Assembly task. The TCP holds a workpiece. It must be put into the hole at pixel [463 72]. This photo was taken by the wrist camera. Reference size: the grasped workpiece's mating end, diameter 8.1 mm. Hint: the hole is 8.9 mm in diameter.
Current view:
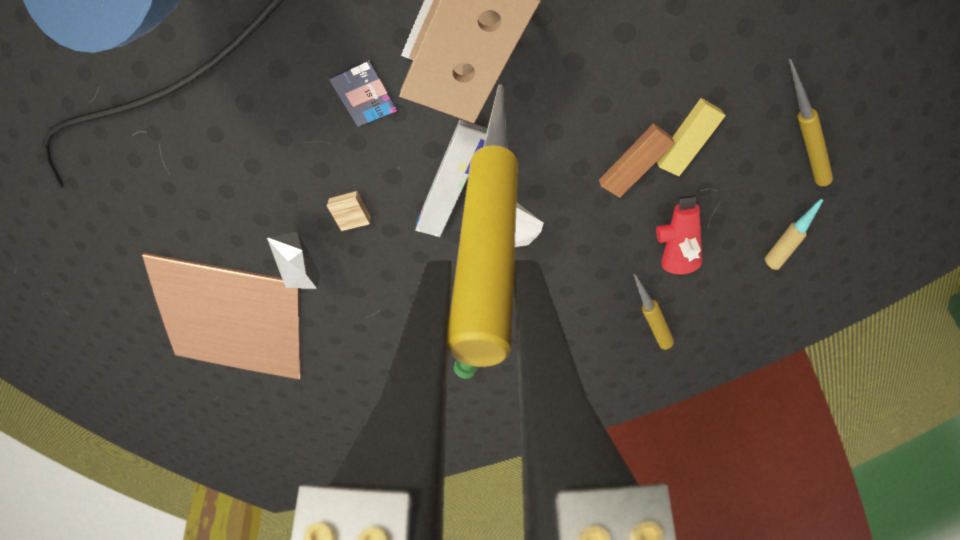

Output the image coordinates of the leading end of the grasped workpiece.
(500, 86)
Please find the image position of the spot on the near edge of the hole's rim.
(462, 62)
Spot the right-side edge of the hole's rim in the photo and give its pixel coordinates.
(475, 71)
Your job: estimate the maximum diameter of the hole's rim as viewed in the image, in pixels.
23 px
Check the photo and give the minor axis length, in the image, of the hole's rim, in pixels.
20 px
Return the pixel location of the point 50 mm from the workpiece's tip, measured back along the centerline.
(492, 181)
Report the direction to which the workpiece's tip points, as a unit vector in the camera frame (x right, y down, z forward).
[0.07, -0.78, 0.62]
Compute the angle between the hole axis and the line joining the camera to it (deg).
24.5°
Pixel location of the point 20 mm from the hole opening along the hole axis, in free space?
(463, 95)
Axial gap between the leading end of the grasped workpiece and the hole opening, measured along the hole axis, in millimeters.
28.4 mm
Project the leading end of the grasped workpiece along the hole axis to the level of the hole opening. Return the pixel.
(496, 54)
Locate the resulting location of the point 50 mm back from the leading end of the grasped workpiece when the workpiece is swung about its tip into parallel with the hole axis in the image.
(511, 170)
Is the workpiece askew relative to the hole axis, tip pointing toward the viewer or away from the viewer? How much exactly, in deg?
toward, 4.3°
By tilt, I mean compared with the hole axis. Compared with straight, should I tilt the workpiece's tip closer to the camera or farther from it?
Farther from the camera.
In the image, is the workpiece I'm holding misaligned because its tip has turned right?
Yes
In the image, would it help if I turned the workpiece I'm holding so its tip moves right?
No
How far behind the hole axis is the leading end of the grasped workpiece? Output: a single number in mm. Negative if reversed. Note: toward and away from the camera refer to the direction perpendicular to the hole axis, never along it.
-6.9
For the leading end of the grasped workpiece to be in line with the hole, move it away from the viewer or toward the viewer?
away
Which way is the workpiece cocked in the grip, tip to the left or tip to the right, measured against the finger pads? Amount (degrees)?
right, 4.2°
